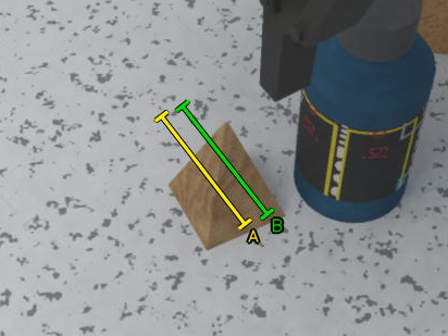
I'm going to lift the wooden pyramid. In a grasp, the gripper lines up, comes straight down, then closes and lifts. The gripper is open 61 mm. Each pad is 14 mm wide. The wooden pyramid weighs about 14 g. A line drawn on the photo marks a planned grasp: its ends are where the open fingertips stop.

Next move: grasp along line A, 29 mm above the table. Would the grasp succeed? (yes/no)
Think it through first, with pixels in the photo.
Open fingertips: (161, 116) and (244, 224)
Way in: clear.
The fingers overlap it by 13 mm from their tips.
Width at the pads: 15 mm
Once gripped, the pads press on it about 20° from head-on.
Weight: about 14 g
Center of mass: (226, 181), 6 mm horizontally from the middle of where it's gripped
The pads can hold that.
Answer: yes
